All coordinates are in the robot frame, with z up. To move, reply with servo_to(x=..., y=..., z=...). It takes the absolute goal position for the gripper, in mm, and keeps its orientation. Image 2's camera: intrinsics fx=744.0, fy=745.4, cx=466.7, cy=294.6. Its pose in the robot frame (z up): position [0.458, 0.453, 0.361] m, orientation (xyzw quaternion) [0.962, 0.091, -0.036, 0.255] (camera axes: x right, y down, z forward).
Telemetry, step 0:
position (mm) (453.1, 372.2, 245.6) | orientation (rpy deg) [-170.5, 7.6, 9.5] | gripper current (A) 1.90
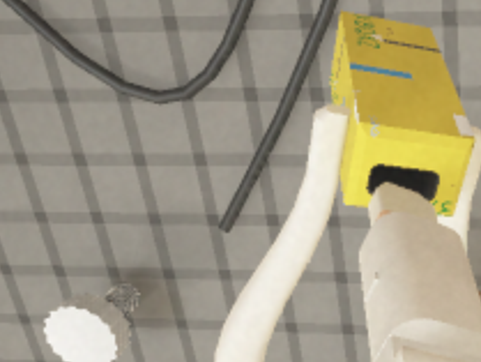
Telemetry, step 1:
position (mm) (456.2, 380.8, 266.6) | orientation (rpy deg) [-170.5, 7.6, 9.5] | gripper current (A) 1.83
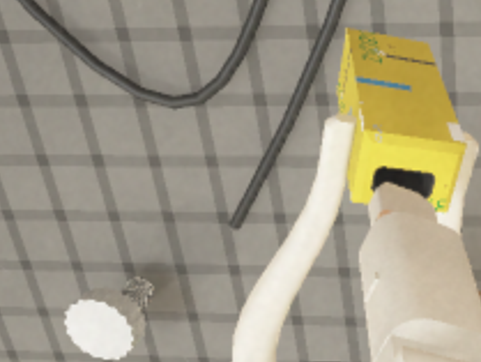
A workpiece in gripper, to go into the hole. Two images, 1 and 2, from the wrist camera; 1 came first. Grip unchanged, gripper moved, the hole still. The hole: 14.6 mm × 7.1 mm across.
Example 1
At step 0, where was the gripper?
(453.1, 372.2, 245.6)
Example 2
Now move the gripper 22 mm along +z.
servo_to(x=456.2, y=380.8, z=288.6)
